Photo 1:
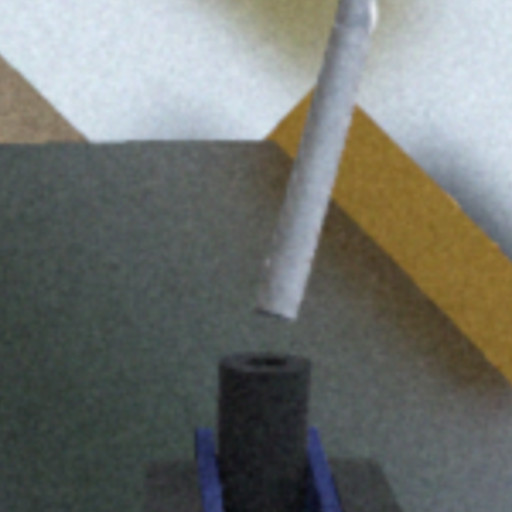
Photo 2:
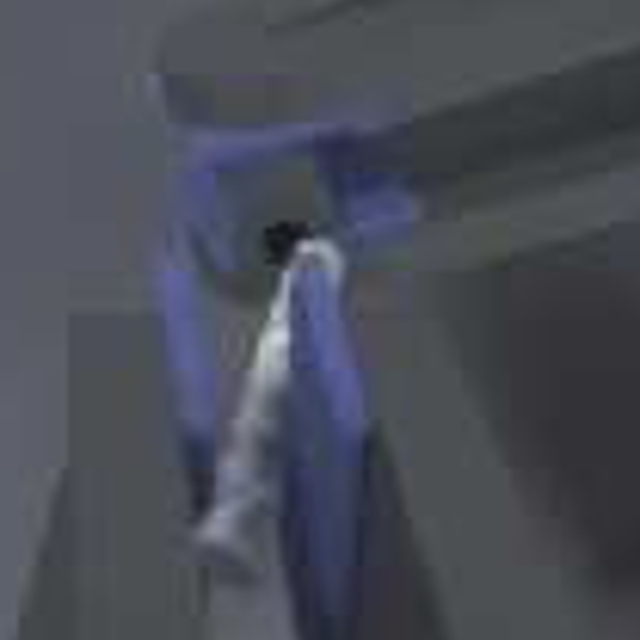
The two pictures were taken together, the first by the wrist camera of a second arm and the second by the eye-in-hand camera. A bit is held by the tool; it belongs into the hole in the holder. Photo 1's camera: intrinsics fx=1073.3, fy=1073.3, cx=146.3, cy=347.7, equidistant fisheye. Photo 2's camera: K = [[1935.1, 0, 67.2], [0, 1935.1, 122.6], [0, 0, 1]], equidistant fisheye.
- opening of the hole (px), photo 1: (265, 361)
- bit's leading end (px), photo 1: (273, 317)
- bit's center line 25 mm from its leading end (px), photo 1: (356, 13)
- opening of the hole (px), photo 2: (286, 245)
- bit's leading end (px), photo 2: (317, 262)
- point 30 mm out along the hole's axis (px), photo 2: (352, 493)
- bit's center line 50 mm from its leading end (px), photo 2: (229, 542)
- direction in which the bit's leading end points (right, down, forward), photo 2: [0.19, -0.16, 0.97]
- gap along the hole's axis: 3.8 mm
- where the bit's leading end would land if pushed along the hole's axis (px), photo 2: (309, 236)
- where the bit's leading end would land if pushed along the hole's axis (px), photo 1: (271, 366)
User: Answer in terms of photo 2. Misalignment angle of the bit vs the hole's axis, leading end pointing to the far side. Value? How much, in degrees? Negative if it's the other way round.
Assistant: 16.5
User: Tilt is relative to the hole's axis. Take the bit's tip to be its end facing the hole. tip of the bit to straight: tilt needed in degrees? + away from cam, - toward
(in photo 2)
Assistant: -16.5°
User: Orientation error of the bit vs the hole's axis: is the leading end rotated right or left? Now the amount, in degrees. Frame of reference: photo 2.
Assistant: right, 7.8 deg
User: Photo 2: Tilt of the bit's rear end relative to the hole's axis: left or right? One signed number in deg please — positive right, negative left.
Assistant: -7.8
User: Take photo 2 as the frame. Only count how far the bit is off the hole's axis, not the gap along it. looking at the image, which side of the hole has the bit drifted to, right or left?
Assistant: right
